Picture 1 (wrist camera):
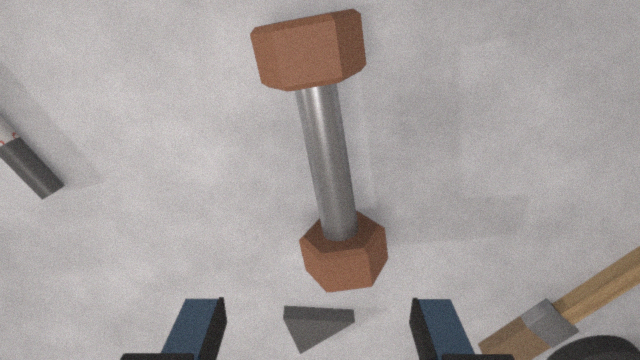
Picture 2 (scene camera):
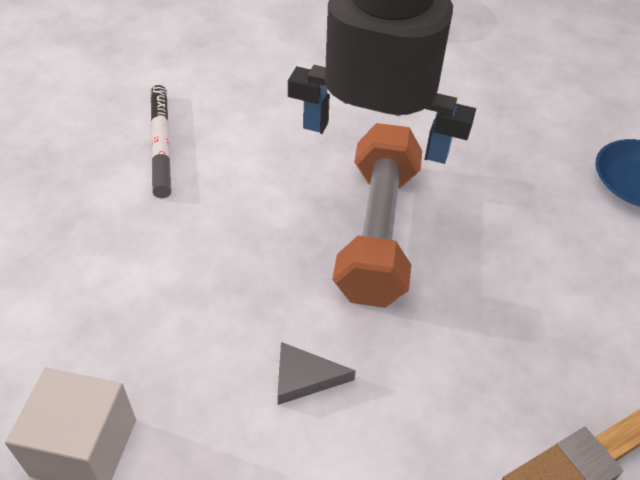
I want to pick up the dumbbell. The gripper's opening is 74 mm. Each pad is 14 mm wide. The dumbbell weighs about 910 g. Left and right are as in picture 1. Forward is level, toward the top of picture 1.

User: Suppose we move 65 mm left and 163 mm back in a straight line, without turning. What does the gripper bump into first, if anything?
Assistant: Nothing
